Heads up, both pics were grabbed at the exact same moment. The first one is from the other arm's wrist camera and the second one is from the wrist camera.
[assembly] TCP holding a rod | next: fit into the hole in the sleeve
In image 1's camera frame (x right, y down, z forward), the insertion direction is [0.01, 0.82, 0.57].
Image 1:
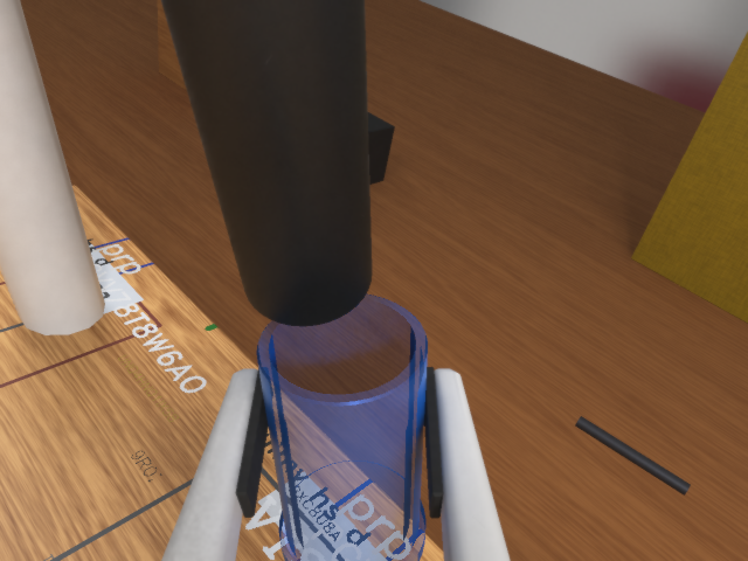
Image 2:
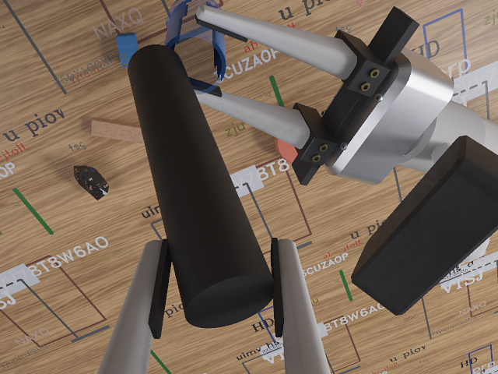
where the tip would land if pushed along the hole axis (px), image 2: (156, 66)
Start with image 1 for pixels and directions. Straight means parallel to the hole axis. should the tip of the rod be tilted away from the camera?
no
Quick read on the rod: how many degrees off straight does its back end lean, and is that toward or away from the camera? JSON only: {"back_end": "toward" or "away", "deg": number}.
{"back_end": "toward", "deg": 15}
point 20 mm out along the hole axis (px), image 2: (192, 84)
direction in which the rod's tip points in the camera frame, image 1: [0.02, 0.64, 0.77]
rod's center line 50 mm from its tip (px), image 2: (178, 138)
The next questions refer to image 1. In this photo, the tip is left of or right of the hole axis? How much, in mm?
left, 5.4 mm
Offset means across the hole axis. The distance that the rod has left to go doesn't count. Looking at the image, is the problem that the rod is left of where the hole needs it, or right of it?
It's left of it.
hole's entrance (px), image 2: (193, 65)
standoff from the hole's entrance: 3.9 mm
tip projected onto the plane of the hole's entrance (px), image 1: (309, 290)
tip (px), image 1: (307, 273)
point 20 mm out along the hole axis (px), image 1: (337, 244)
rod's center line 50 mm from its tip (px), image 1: (269, 26)
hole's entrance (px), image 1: (342, 341)
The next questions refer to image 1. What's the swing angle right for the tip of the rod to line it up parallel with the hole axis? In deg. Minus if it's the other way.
-2
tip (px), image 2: (155, 70)
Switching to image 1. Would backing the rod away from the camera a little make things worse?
Yes
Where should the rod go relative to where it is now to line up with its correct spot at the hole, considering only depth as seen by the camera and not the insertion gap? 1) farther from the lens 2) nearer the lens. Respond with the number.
2
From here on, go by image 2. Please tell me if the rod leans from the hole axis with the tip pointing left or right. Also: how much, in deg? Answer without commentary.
left, 15°
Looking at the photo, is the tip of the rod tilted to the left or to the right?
To the left.
